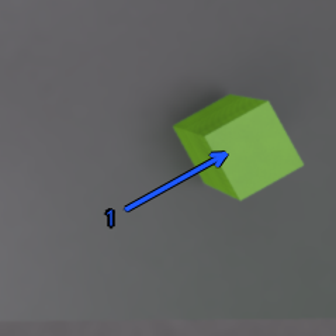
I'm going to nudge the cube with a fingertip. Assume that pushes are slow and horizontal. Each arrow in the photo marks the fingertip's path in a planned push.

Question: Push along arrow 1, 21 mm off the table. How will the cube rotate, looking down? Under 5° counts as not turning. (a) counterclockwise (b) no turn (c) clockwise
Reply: b
